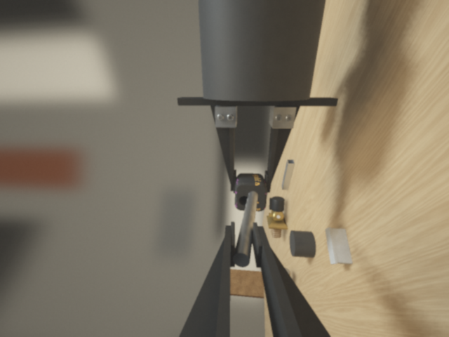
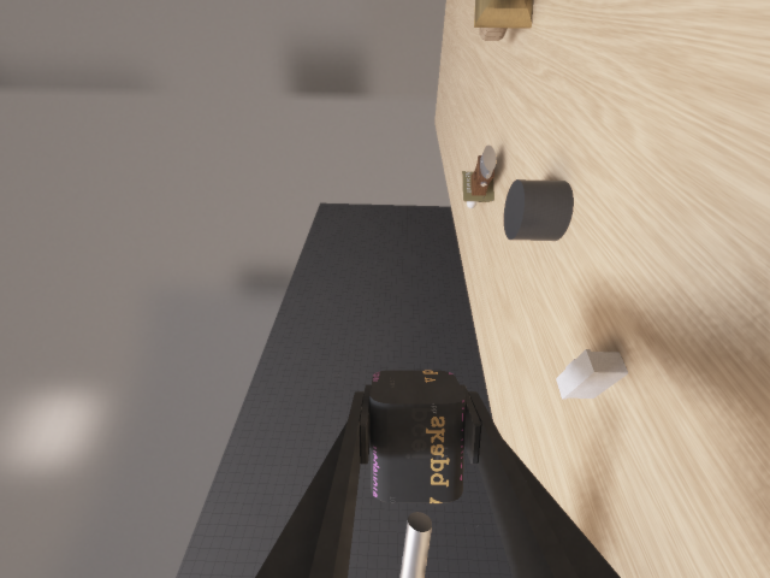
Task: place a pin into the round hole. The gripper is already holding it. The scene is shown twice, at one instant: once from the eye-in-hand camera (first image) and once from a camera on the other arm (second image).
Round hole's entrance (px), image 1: [243, 200]
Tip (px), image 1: [253, 195]
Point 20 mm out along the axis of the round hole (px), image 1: [243, 211]
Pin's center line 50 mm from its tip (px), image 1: [246, 229]
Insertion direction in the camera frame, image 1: [0.08, -0.27, 0.96]
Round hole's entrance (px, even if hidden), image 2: [396, 470]
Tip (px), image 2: [419, 521]
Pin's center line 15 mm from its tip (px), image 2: [414, 563]
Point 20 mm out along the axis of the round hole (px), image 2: [396, 524]
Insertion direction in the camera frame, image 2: [0.00, -0.99, -0.11]
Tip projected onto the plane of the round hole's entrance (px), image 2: [420, 490]
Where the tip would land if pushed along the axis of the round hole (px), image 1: [252, 190]
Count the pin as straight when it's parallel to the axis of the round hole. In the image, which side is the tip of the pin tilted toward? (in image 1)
Right
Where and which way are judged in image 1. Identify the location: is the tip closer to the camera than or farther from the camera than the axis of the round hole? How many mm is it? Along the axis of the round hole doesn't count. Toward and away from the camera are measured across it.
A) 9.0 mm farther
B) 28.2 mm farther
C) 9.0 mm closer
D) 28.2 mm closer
C
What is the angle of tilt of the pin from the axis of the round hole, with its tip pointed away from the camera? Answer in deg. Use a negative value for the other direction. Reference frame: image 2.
0
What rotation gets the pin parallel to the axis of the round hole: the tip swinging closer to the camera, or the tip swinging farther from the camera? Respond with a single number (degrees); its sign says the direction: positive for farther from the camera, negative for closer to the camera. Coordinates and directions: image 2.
0
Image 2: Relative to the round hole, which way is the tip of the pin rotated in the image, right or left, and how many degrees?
Right, 7 degrees
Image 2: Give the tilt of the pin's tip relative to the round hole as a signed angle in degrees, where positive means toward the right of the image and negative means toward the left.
+7°
